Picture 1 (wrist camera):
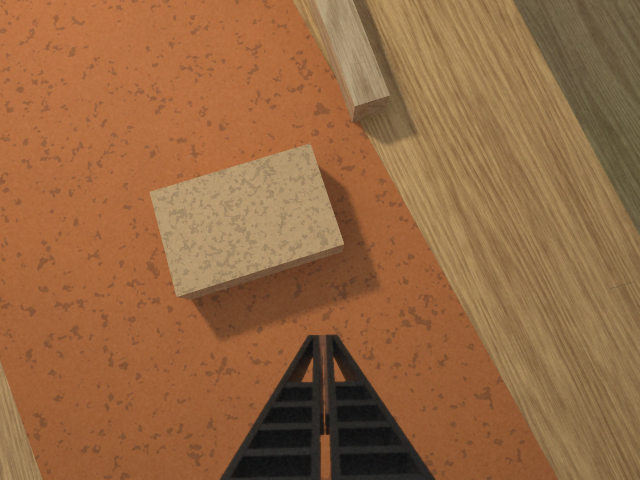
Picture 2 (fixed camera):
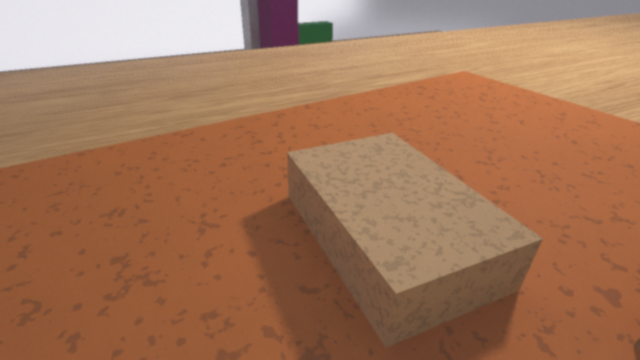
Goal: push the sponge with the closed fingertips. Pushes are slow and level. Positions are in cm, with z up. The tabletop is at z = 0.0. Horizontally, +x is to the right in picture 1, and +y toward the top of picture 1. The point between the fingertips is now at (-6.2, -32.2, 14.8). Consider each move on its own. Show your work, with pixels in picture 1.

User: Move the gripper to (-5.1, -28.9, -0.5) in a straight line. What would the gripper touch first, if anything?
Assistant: Path of the gripper's tip: (322, 344) to (340, 277)
Height above the table: 14.8 cm to -0.5 cm
After 15.1 cm, a finger hits the table at (344, 282).
Answer: The table

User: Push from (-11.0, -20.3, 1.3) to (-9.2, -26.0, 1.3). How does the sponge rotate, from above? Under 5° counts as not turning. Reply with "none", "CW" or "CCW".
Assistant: Center of mass: (249, 223)
Path: (243, 132) to (271, 223)
Looking along the push, its line passes 1.2 cm left of the center of mass.
Pushing on the left turns it clockwise.
Answer: CW

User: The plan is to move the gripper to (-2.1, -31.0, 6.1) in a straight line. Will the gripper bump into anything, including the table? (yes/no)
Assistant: Path of the gripper's tip: (322, 344) to (412, 307)
Height above the table: 14.8 cm to 6.1 cm
Nothing is in the way.
Answer: no
